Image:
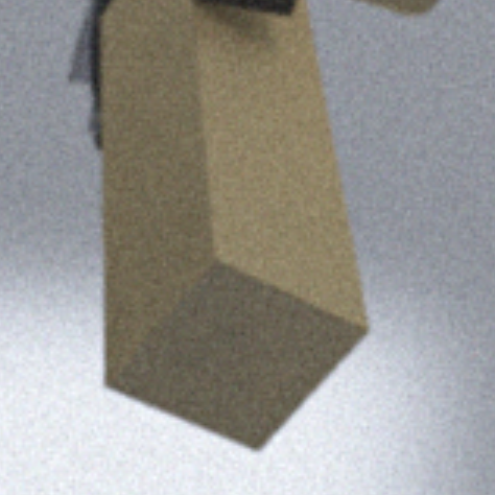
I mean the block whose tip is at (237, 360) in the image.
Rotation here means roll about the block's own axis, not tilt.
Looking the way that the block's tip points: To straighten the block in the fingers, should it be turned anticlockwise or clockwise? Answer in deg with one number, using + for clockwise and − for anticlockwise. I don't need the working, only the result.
20.1
